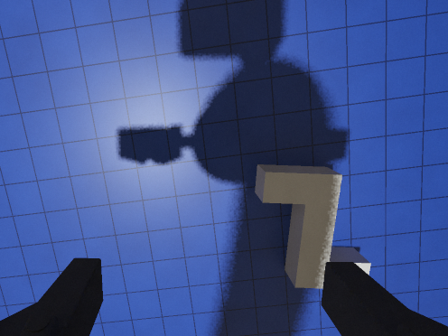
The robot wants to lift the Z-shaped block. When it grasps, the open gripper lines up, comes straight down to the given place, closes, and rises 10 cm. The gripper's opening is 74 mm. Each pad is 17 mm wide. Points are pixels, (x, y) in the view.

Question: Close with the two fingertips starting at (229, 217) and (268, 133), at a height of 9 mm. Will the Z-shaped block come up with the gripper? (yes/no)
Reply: no
